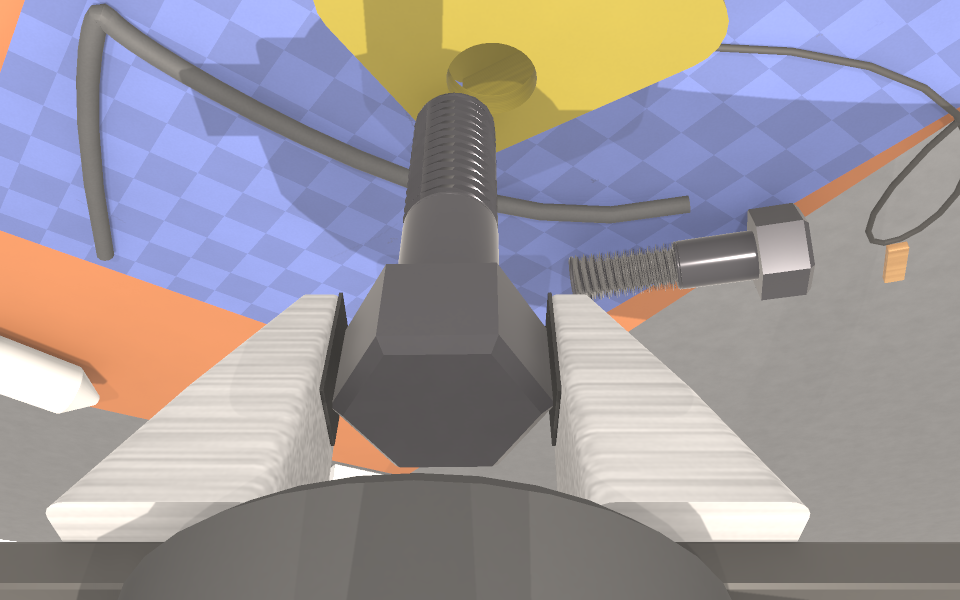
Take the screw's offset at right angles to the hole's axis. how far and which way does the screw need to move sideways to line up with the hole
8 mm right

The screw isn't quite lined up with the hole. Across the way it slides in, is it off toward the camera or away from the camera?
away

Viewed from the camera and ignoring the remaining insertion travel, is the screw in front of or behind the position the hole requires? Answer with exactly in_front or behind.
behind

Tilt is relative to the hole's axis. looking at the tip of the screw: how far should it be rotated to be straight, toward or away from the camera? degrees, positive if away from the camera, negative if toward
-15°
